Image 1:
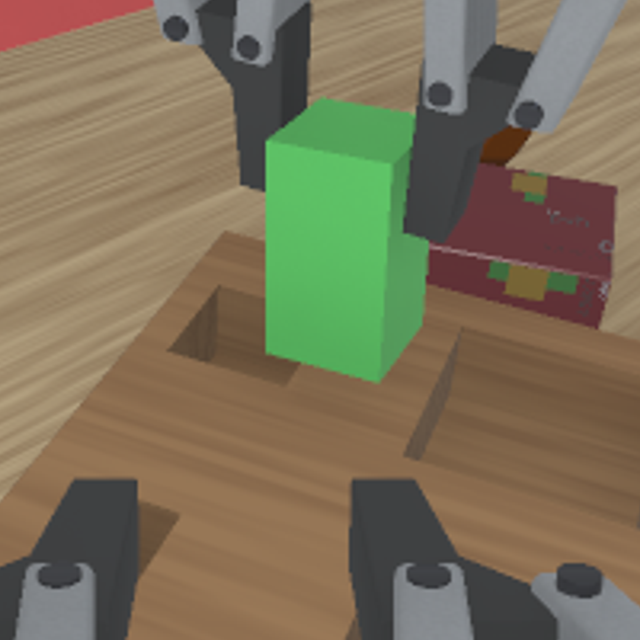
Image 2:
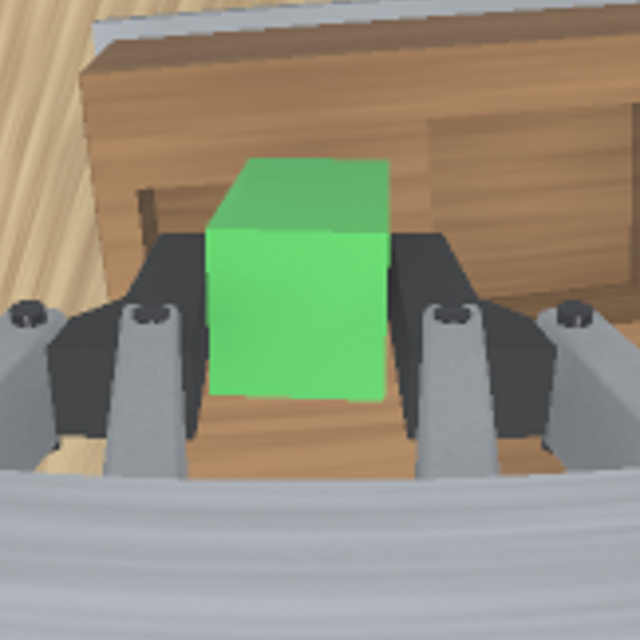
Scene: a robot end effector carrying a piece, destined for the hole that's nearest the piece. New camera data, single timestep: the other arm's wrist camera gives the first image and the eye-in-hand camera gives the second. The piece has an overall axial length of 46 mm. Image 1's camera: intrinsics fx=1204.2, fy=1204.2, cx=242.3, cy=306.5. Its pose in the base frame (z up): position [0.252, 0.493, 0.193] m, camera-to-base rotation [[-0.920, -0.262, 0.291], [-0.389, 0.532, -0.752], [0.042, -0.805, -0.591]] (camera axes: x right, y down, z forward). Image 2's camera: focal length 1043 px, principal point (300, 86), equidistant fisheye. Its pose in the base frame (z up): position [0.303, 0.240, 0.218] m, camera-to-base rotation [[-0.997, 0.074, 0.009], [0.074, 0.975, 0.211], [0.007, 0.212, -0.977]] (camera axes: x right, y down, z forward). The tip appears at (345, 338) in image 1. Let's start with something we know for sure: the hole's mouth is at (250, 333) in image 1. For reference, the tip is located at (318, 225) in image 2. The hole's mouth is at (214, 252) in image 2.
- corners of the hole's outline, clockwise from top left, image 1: (218, 285), (329, 316), (285, 387), (167, 351)
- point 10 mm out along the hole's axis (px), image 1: (252, 294)
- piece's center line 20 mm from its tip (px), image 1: (349, 251)
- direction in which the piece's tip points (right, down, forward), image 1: [0.01, 0.86, 0.51]
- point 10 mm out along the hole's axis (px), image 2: (210, 273)
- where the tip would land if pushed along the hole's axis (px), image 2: (318, 221)
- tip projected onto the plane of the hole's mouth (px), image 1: (344, 346)
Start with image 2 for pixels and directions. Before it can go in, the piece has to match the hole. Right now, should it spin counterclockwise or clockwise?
counterclockwise
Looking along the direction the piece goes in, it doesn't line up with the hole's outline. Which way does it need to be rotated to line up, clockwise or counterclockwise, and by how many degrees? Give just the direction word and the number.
counterclockwise 4.3
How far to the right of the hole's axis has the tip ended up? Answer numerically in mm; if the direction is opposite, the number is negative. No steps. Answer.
18.3
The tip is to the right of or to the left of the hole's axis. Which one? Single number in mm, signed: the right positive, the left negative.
18.3
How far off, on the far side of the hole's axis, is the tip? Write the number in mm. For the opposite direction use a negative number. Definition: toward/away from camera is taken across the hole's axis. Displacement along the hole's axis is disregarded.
-7.2
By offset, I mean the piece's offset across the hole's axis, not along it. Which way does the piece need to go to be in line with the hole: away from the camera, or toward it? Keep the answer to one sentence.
It needs to go away from the camera.
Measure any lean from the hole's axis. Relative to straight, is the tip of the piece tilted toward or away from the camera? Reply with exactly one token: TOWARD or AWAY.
AWAY
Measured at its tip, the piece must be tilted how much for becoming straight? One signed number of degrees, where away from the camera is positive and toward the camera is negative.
-3.6°
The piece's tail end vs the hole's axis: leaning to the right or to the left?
left
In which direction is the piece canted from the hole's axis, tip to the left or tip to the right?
right
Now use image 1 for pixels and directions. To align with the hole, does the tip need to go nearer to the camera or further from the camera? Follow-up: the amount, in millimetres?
1.6 mm further
